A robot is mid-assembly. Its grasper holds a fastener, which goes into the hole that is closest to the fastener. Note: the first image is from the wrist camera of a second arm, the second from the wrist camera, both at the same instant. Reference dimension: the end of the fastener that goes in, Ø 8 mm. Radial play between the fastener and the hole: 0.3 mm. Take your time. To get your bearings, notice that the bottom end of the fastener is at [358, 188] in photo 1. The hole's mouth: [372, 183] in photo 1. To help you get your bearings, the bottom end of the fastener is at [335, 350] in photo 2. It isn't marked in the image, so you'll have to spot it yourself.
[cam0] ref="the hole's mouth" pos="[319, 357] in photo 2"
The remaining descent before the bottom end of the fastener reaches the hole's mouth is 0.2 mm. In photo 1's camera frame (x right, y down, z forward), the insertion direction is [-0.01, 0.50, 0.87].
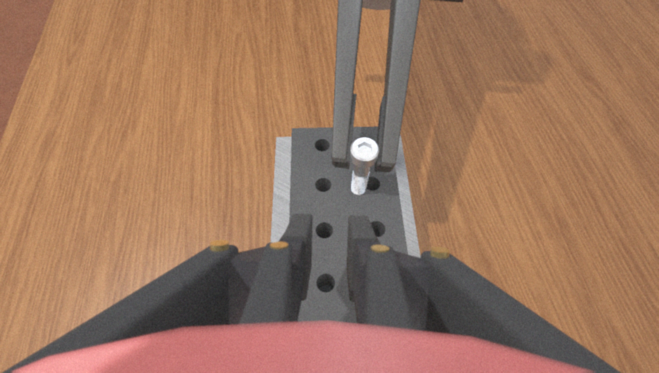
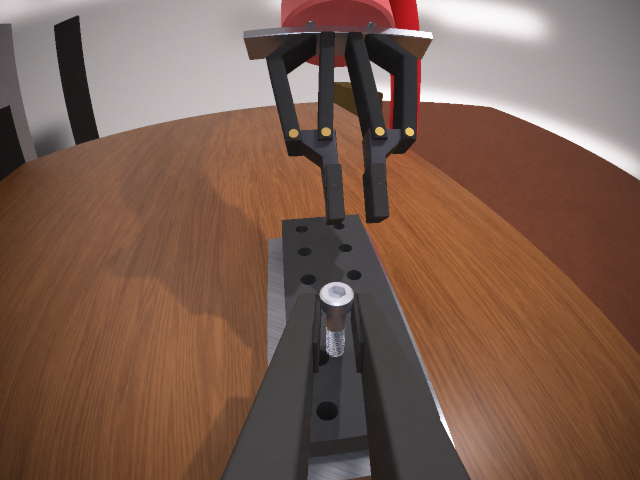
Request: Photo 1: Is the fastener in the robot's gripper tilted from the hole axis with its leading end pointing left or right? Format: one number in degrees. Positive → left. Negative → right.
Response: 0

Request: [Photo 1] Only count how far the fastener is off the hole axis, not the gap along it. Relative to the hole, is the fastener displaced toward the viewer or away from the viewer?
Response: Toward the viewer

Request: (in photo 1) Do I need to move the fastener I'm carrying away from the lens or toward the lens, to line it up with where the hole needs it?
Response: I need to move it away from the lens.

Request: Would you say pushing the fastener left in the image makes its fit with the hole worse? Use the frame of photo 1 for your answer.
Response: Yes

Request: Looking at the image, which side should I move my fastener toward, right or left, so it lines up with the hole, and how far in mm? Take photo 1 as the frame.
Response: Right, 6.6 mm
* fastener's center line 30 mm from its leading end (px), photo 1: [363, 156]
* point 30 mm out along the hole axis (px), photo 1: [379, 150]
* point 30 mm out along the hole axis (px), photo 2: [317, 313]
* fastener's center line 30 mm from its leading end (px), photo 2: [336, 304]
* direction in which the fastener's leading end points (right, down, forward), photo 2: [0.02, 0.83, 0.56]
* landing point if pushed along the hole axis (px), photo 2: [335, 350]
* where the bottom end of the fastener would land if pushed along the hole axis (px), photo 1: [358, 188]
